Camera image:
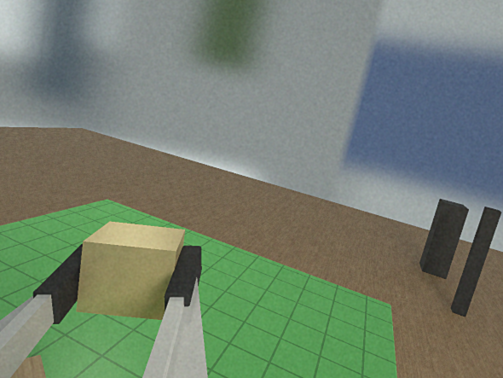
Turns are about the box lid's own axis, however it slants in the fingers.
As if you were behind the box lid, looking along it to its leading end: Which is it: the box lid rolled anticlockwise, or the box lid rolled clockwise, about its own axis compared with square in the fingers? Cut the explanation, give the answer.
clockwise
